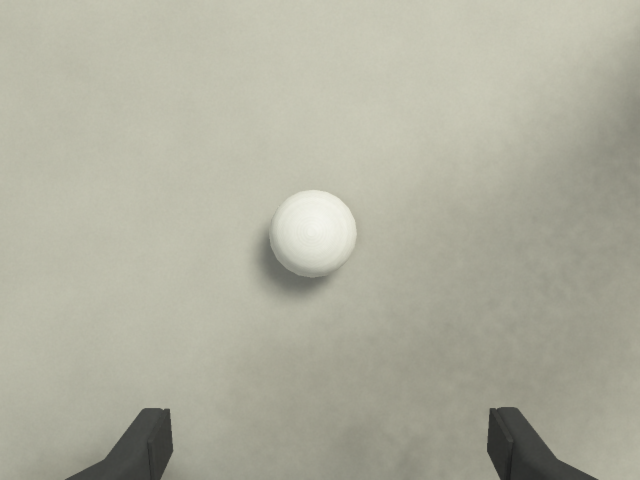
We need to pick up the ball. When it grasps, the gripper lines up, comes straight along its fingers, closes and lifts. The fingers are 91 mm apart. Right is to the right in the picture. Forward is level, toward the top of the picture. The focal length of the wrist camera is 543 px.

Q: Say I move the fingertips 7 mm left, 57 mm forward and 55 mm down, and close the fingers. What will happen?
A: It's held firmly, and lifts cleanly.
